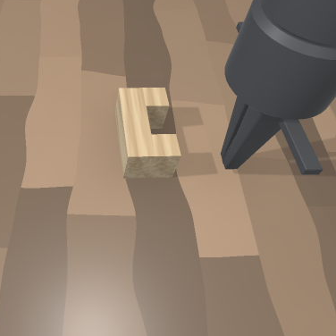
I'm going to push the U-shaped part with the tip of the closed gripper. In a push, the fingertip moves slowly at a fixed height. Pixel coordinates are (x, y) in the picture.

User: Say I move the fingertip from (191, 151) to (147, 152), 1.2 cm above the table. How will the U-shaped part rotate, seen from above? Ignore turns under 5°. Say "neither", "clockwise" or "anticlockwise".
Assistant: clockwise
